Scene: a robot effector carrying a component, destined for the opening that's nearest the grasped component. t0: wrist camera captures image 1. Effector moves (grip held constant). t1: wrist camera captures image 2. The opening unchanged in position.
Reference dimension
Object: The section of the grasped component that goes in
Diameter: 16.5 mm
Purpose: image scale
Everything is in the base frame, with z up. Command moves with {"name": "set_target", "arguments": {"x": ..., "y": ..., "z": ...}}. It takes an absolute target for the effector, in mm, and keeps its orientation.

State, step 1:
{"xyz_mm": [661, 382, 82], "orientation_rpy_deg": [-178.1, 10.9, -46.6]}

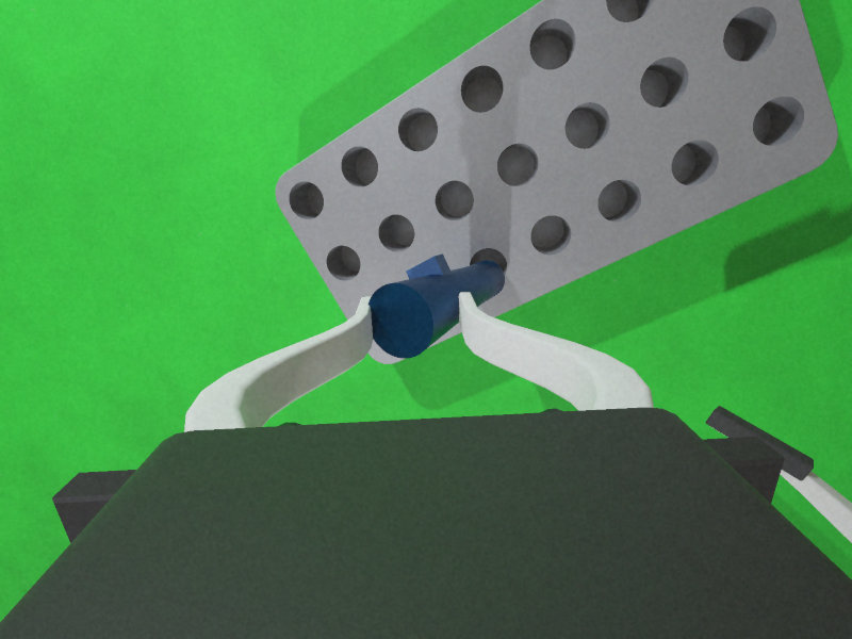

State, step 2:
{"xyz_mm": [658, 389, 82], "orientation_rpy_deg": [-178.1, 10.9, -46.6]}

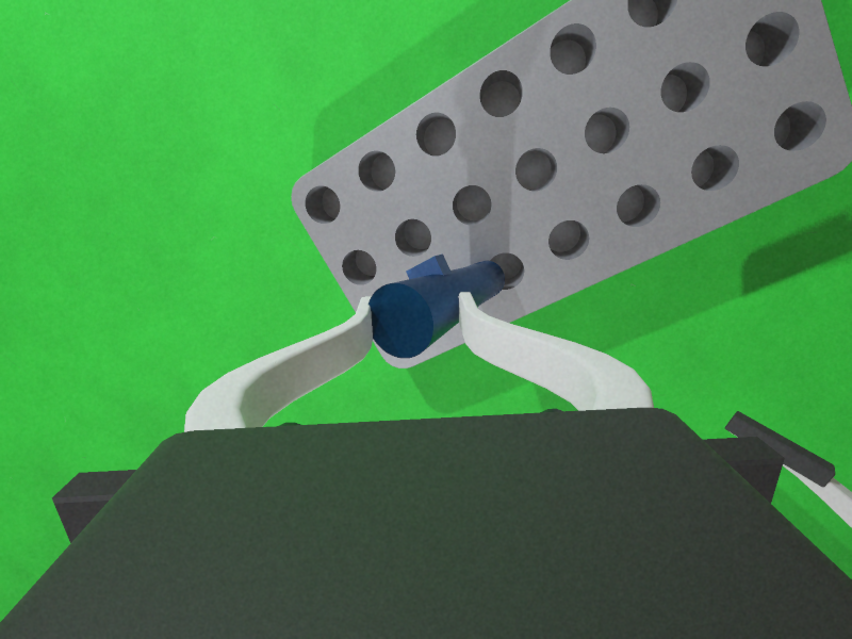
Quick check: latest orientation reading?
[-178.1, 10.9, -46.6]
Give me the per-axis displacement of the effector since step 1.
[-3, 7, 0]
